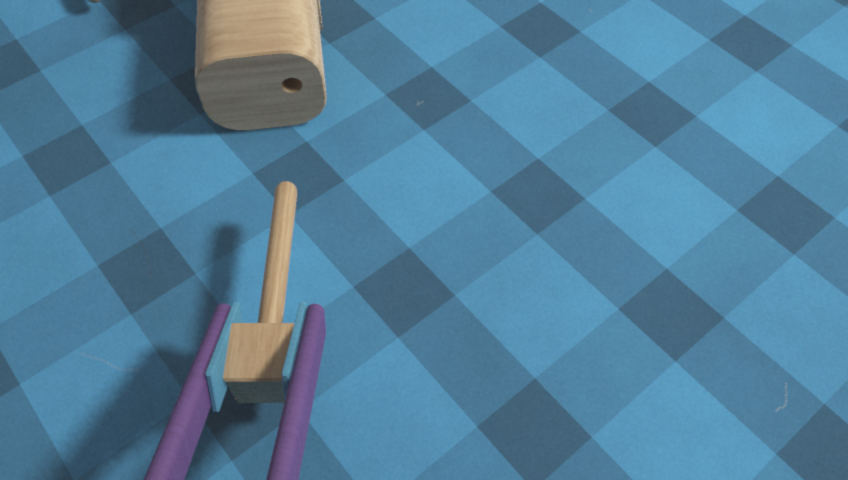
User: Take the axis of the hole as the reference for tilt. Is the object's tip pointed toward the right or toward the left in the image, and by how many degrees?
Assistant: Toward the right, 8°

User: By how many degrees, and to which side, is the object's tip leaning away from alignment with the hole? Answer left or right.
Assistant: 8 degrees, right

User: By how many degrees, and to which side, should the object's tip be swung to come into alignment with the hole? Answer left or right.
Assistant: 8 degrees, left

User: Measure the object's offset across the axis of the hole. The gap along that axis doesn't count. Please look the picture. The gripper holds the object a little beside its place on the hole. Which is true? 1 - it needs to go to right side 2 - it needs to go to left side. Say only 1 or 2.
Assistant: 1

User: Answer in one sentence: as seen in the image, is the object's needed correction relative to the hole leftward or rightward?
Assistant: Its needed correction is rightward.

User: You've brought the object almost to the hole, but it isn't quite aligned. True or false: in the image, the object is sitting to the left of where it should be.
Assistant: True
